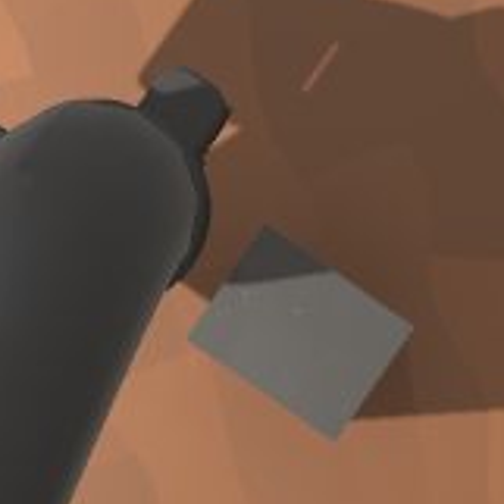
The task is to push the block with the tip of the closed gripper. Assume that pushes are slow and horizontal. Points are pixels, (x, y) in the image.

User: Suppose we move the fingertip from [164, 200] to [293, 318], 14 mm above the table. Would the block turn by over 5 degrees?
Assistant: No
